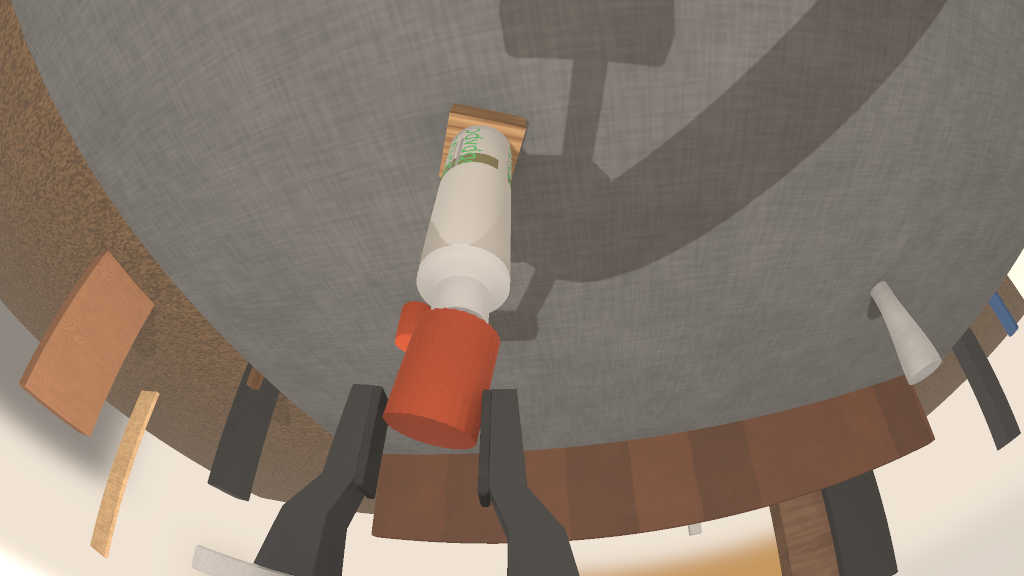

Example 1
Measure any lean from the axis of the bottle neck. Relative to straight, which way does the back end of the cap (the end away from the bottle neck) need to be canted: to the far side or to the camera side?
Camera side
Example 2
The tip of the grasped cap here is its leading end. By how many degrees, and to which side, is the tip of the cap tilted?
10° to the right
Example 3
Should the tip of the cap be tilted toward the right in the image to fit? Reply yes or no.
no
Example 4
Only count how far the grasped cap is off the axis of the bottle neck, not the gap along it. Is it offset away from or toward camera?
Toward
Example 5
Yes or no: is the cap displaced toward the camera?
Yes
